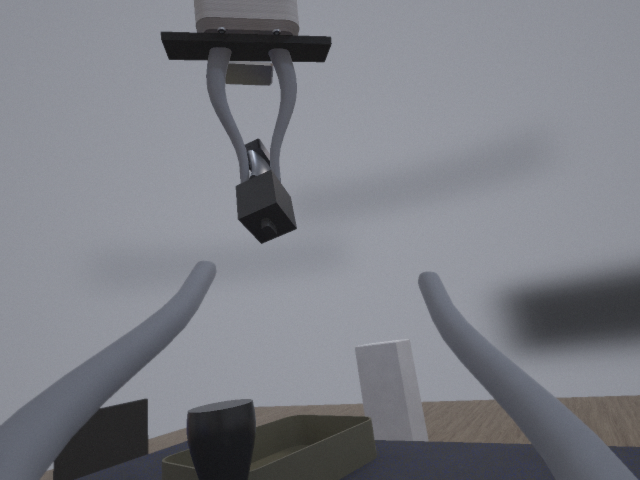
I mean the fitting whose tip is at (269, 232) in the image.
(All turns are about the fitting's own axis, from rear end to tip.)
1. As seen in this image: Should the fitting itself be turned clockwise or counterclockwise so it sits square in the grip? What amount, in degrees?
Clockwise, 28°
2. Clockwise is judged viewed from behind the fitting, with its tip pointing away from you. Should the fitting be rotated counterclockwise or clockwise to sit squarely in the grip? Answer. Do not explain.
Counterclockwise
